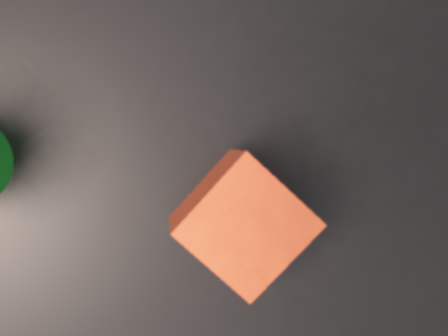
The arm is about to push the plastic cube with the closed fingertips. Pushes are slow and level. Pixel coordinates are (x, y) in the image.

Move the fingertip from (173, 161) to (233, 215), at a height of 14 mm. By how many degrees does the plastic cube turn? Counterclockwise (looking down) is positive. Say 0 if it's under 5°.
0
